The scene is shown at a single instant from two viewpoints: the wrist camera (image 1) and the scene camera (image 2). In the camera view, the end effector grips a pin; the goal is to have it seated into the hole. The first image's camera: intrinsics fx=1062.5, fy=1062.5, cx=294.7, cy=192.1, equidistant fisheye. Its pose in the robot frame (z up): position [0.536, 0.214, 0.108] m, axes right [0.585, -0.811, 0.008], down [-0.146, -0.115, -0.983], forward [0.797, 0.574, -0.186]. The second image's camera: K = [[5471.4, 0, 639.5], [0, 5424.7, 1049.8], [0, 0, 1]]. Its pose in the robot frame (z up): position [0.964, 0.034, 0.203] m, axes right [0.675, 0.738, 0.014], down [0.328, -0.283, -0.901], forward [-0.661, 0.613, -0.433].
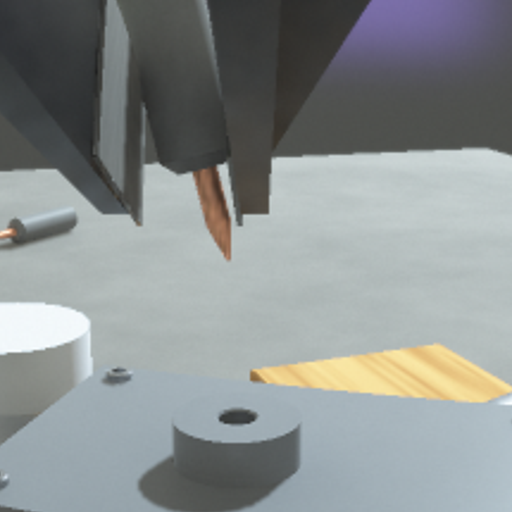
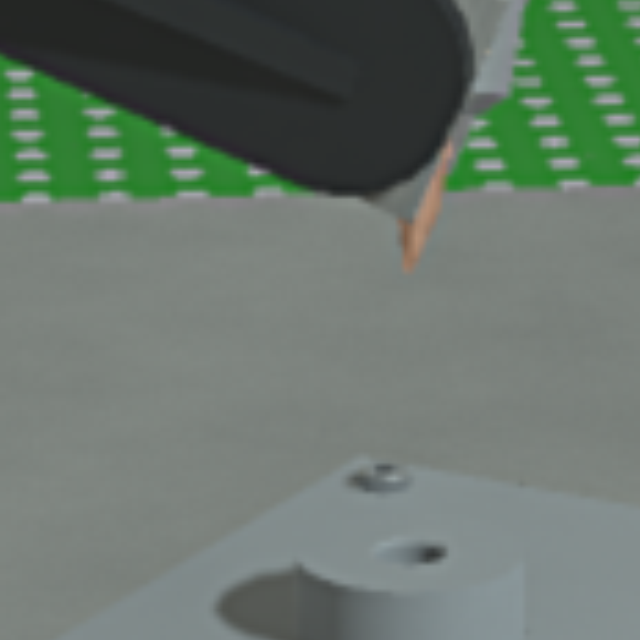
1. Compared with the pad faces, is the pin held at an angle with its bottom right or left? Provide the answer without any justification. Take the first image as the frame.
right
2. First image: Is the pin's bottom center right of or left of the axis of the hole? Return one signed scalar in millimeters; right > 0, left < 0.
-1
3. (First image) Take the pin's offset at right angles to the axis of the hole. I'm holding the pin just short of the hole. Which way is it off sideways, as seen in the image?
Left.
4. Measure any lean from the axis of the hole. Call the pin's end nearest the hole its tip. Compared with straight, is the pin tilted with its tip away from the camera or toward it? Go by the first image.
It's tilted with its tip toward the camera.
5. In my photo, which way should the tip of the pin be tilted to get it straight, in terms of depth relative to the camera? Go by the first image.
Away from the camera
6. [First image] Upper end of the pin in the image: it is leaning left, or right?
left
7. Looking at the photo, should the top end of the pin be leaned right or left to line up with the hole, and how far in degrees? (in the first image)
Right, 14°
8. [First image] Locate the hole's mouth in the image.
[236, 416]
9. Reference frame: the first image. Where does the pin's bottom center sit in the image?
[228, 260]
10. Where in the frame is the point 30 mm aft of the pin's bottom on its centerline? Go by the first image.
[173, 48]
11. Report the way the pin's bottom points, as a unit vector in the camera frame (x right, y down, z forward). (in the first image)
[0.25, 0.97, 0.08]
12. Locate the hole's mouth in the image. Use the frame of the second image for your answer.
[410, 551]
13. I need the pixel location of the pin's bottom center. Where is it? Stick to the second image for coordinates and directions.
[408, 273]
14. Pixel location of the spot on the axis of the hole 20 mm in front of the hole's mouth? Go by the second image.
[408, 316]
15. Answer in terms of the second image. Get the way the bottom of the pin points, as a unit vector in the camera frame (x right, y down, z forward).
[-0.16, 0.96, 0.21]
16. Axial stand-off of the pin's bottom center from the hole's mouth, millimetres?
23 mm
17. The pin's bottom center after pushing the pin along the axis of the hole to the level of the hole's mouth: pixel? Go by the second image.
[409, 547]
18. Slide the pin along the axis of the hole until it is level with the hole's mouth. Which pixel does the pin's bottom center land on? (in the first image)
[230, 417]
